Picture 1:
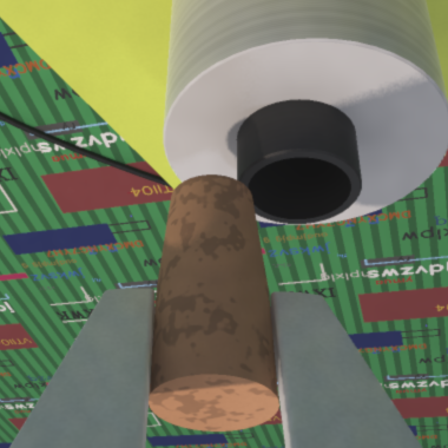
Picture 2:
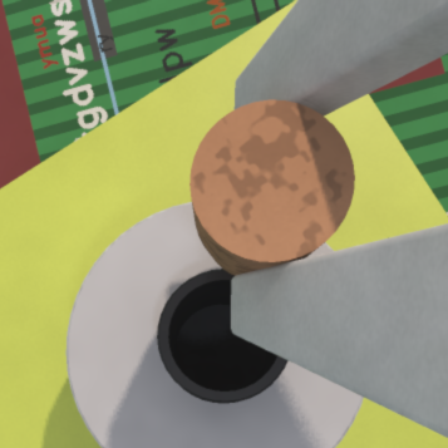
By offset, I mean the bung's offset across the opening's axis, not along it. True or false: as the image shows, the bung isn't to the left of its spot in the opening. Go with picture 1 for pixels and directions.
False

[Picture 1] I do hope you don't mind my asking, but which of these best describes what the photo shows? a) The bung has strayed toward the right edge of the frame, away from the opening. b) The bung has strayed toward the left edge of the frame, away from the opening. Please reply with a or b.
b

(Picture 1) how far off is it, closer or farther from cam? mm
closer, 5 mm

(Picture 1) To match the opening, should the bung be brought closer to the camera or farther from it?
Farther

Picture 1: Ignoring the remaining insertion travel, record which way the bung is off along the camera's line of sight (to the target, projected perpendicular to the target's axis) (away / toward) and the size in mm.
Toward, 5 mm
